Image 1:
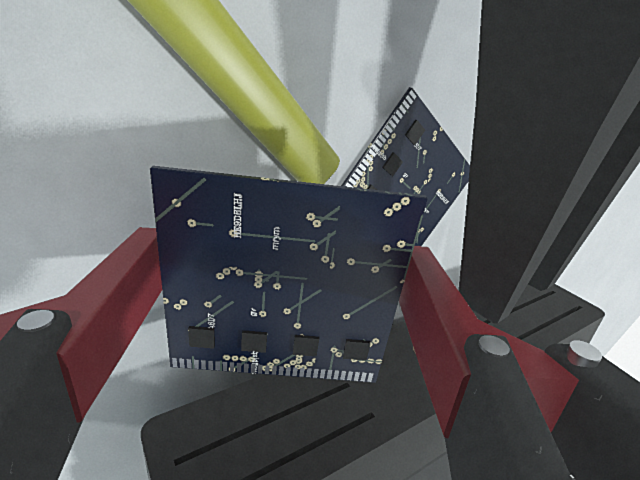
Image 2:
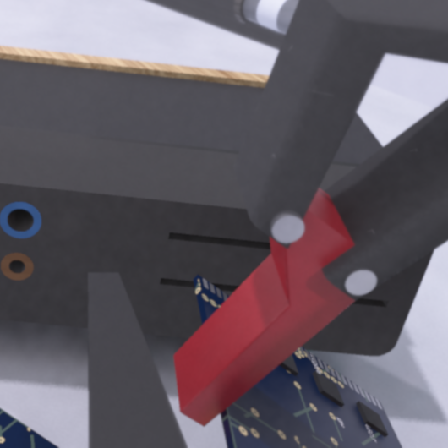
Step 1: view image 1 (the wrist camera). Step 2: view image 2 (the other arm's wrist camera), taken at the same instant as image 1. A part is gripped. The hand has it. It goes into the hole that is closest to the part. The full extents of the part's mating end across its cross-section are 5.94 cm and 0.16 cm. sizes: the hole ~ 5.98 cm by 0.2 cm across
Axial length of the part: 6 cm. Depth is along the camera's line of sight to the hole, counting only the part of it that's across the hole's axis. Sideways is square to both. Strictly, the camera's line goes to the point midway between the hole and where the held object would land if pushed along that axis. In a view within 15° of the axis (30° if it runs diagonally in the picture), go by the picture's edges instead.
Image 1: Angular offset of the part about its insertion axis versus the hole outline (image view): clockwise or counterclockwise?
clockwise
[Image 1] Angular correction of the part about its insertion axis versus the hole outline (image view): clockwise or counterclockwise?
counterclockwise
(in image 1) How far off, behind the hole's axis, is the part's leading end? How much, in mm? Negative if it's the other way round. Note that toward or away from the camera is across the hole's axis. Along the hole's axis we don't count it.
+0.1
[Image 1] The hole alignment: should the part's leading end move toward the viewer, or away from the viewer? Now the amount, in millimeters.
toward, 0.1 mm
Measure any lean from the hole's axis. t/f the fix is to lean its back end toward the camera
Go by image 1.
false
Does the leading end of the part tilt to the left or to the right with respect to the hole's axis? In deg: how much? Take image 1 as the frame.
left, 1 degree
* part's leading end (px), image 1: [275, 373]
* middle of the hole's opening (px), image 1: [272, 418]
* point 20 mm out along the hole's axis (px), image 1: [274, 373]
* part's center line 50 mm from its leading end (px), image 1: [288, 222]
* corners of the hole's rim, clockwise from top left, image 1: [175, 459], [346, 382], [349, 386], [177, 465]
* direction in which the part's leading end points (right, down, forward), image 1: [-0.12, 0.86, 0.50]
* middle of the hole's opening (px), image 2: [274, 292]
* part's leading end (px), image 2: [290, 342]
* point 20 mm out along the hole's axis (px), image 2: [290, 342]
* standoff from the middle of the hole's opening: 19.9 mm
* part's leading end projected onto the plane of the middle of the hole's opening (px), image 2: [274, 292]
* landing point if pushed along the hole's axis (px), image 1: [272, 418]
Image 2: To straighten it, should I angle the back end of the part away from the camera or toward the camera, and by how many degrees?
Away from the camera, 2 degrees
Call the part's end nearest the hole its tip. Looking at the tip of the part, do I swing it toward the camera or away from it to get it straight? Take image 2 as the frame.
Toward
